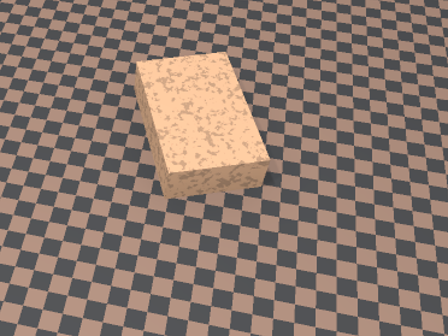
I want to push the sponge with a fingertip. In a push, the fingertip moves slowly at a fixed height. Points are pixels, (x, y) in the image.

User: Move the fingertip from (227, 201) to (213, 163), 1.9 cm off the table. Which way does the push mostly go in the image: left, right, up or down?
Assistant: up

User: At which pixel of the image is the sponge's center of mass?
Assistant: (196, 121)

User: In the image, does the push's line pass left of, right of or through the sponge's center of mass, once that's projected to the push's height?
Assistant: Through it

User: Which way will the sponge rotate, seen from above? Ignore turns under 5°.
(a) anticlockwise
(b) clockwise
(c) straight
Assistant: c
